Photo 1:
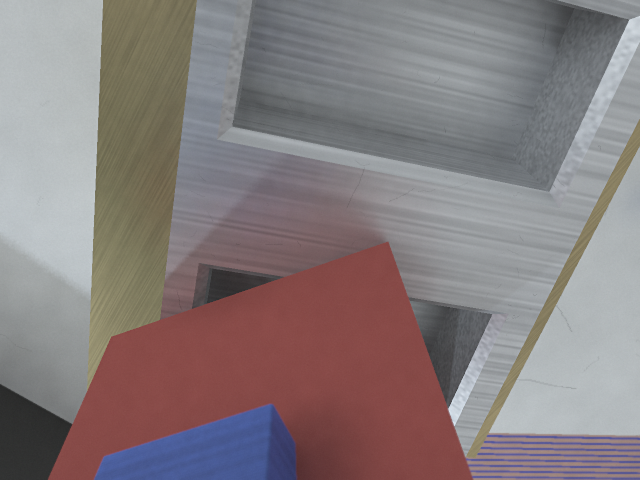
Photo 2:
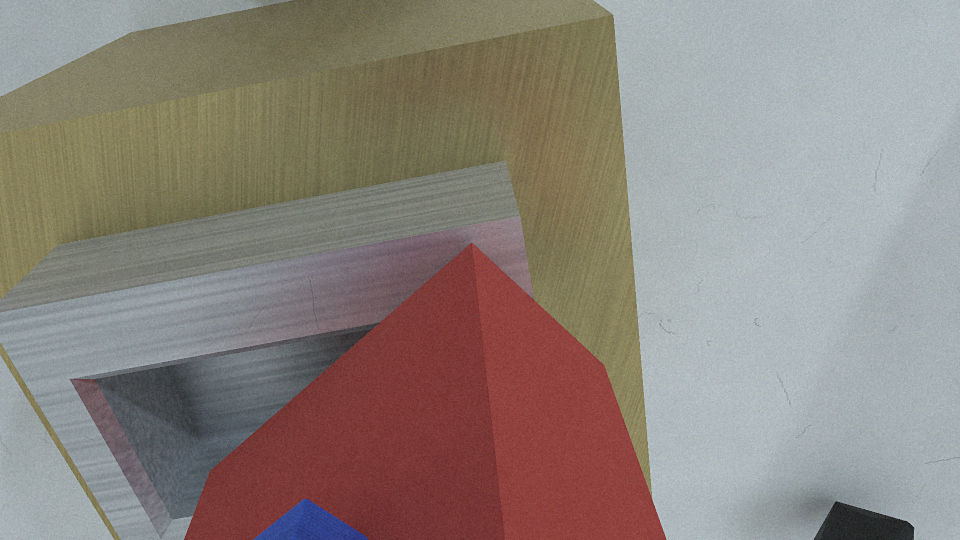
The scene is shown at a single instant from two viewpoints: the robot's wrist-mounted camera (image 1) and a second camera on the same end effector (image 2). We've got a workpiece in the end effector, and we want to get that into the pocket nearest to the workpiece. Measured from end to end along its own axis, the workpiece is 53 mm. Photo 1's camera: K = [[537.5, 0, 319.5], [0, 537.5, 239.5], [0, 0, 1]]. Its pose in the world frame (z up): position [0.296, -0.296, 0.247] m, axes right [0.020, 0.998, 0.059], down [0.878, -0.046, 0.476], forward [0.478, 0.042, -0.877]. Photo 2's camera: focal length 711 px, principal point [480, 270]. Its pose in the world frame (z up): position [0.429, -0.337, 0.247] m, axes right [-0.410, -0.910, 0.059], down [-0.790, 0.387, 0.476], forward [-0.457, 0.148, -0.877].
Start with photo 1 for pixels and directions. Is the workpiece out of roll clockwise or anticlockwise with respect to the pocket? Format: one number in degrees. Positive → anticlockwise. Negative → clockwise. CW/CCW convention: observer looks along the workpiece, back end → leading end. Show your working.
Across its leading end, its midline runs from [147, 387] to [409, 301]
Matched to the pocket, that would run from [129, 324] to [407, 364]
So it's rolled about 33° anticlockwise
Final answer: 33

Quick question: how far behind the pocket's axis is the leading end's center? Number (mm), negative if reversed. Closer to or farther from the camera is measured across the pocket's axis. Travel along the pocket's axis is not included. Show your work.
Photo 1: leading end at [274, 345], pocket at [339, 356]
Photo 2: leading end at [402, 419], pocket at [313, 430]
Let g be the gap along the axis, d the offset away from photo 1's camera, and s the offset to the right in photo 1
s ≈ -13.1 mm
In photo 1 it looks -3.9 mm out along the axis: 0.66 g + 0.75 d + 0.07 s = -3.9
In photo 2 it looks -3.9 mm out along the axis: 0.67 g - 0.57 d + 0.49 s = -3.9
Solving: g = 0.2 mm, d = -4.2 mm
Final answer: -4.2

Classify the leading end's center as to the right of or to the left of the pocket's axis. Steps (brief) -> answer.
Leading end at [274, 345], pocket at [339, 356]
Gap along the axis ≈ 0.1 mm
Pushed straight in, it lands at [274, 345]
Its miss has a component of 64.4 px to the left
Scale that way ≈ 4.93 px/mm
Offset = 64.4 / 4.93 = 13.1 mm
Final answer: Left
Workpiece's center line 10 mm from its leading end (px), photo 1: [273, 380]
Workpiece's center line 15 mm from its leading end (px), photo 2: [398, 492]
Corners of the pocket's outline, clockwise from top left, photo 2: [89, 387], [481, 316], [513, 469], [168, 529]
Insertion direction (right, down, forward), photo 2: [-0.06, -0.48, 0.88]
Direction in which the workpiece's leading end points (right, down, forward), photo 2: [-0.06, -0.48, 0.88]
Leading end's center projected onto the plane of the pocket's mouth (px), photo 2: [402, 418]
